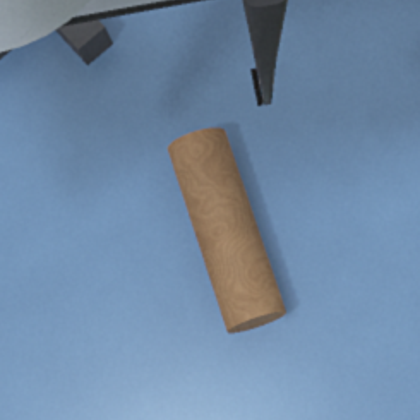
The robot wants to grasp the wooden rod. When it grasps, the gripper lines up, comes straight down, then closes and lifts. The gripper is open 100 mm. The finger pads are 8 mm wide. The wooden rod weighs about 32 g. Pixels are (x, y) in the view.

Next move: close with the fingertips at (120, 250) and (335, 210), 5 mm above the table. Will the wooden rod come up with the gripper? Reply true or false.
true
